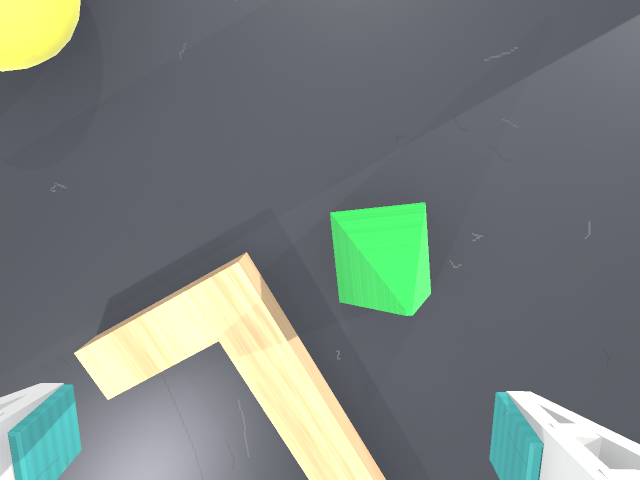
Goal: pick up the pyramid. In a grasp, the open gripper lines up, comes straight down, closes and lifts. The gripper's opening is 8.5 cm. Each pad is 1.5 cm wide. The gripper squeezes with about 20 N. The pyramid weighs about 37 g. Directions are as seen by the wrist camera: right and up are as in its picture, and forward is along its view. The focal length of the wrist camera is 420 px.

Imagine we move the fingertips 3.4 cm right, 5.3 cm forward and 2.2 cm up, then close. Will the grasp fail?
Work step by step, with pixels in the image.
Open fingertips: (271, 285) and (529, 287)
Their height above the table: 4.7 cm
Way in: clear.
The fingers overlap it by 2.2 cm from their tips.
Width at the pads: 1.5 cm
Once gripped, the pads press on it about 15° from head-on.
Weight: about 37 g
Center of mass: (386, 264), 0.0 cm horizontally from the middle of where it's gripped
The pads can hold that.
Answer: No.

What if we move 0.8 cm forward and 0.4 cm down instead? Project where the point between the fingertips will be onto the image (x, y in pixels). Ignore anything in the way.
(285, 425)

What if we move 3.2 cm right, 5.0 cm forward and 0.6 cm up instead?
(396, 334)
